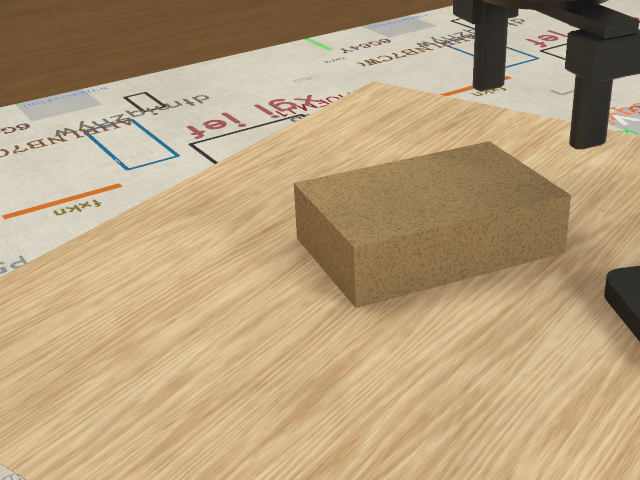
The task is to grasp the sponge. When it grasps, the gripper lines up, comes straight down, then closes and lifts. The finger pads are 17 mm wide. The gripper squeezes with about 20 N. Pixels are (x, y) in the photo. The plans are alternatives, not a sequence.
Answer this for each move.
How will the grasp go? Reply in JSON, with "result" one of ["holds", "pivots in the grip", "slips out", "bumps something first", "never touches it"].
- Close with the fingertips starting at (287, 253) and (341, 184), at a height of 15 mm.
{"result": "slips out"}
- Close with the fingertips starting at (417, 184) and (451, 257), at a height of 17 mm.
{"result": "bumps something first"}
